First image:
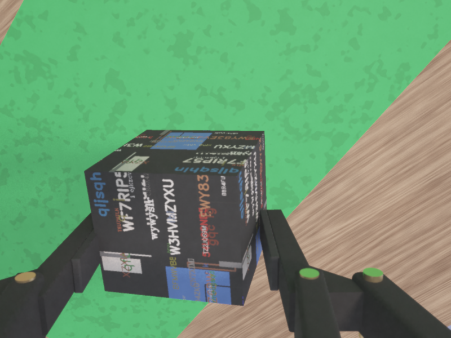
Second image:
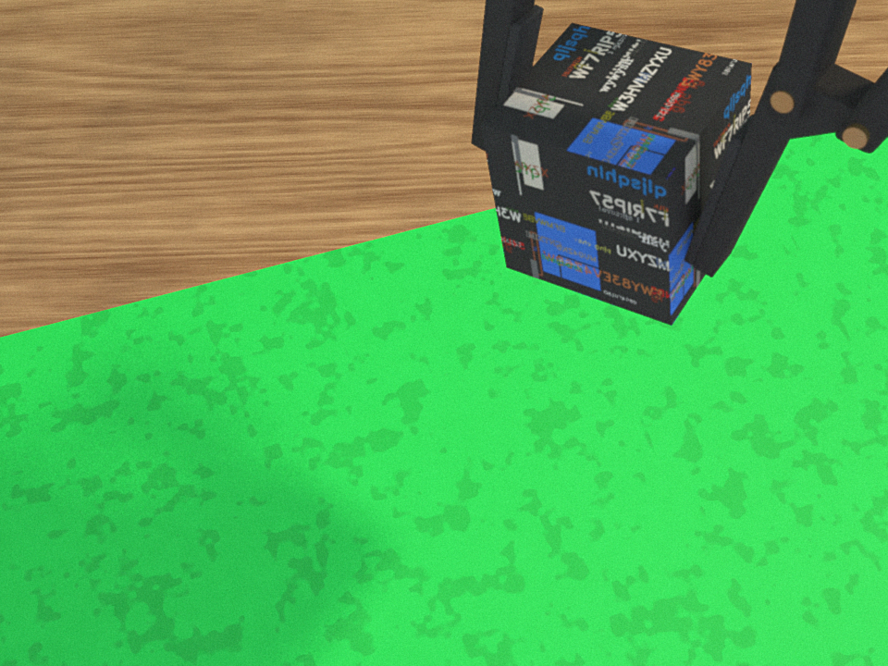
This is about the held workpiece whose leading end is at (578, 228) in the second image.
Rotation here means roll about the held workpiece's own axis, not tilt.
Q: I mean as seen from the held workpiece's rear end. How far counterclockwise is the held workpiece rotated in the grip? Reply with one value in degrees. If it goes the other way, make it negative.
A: -14.2
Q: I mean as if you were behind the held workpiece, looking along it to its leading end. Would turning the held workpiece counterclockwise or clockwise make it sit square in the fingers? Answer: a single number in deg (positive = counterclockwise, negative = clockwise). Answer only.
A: 14.2
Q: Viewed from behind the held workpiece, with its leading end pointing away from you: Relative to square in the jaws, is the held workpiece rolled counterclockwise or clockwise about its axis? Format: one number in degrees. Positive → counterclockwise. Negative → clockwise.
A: -14.2
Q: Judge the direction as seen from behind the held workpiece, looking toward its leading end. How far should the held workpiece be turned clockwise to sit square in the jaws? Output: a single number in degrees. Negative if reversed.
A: -14.2
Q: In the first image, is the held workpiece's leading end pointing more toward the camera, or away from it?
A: away
